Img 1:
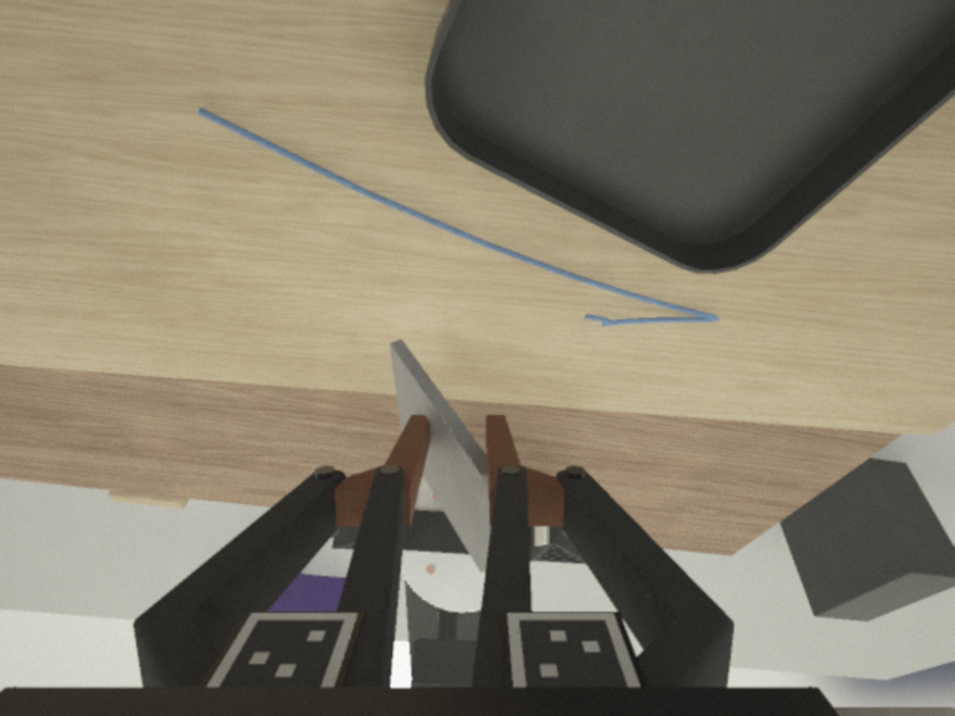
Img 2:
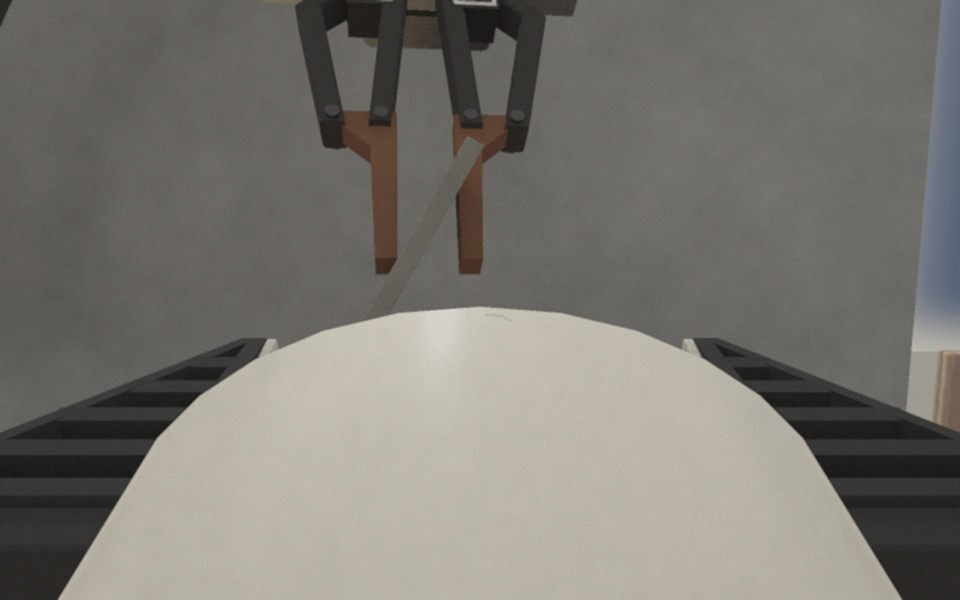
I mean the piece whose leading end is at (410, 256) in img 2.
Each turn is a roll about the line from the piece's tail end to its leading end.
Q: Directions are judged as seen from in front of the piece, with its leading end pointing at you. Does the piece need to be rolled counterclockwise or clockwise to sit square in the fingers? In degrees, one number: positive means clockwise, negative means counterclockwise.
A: -29
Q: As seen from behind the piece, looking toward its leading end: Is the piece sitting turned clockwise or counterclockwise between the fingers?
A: counterclockwise
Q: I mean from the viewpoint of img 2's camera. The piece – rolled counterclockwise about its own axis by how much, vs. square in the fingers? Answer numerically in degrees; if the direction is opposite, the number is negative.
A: -29
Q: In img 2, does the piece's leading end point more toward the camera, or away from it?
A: toward
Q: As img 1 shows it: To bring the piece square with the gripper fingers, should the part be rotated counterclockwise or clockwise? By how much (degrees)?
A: clockwise, 29°
